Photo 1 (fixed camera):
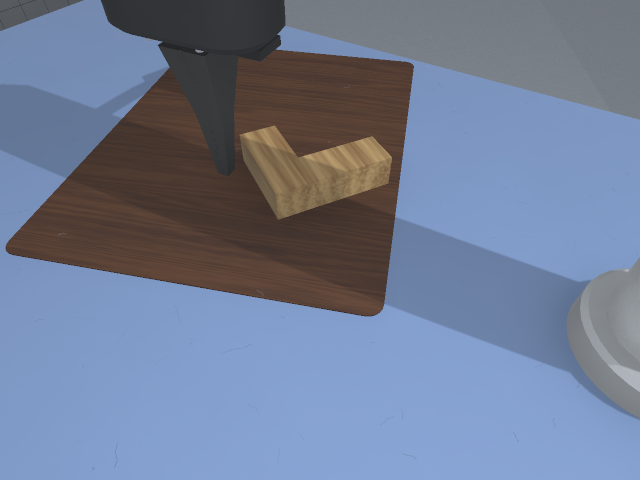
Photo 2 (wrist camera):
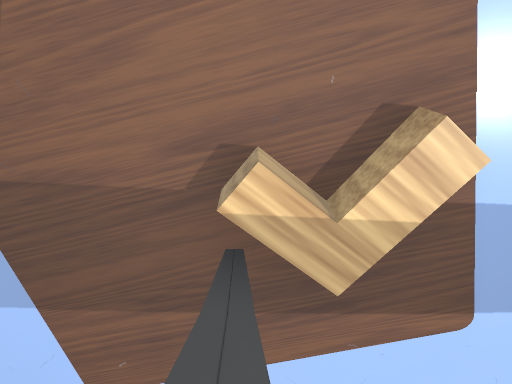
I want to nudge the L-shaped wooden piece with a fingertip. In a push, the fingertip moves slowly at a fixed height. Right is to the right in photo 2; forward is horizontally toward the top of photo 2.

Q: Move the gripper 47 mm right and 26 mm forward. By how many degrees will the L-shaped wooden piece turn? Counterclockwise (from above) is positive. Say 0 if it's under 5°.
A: 0

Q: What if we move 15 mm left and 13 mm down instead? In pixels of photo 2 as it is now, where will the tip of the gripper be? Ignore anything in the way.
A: [208, 242]
